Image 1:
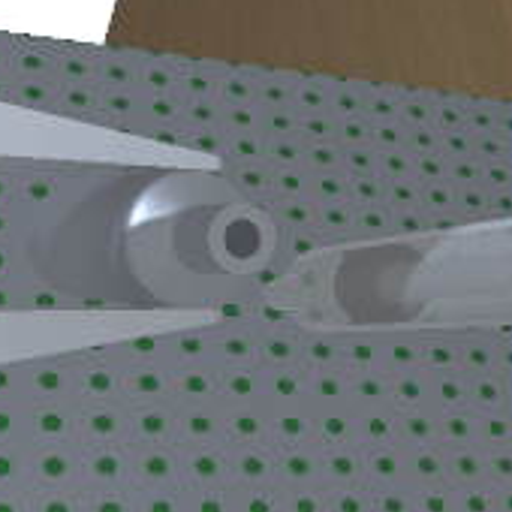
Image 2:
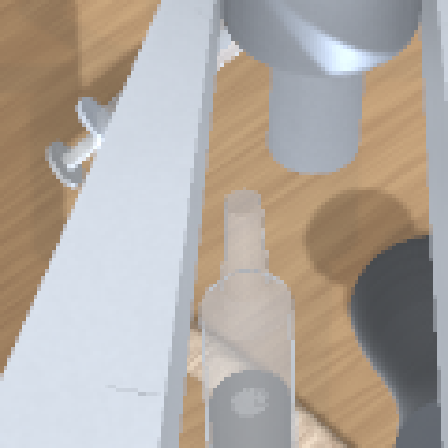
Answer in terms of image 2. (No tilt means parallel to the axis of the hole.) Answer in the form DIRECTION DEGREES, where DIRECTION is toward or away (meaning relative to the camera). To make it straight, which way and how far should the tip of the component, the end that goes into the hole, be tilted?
toward 4

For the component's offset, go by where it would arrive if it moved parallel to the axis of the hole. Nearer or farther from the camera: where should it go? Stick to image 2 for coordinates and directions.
nearer

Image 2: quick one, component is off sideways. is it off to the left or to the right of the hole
to the left

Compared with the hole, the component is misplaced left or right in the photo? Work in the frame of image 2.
Left

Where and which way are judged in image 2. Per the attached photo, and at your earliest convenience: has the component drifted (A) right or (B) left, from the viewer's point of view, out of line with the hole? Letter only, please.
B

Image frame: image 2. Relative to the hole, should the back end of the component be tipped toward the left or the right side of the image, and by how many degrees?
Toward the left side, 4 degrees
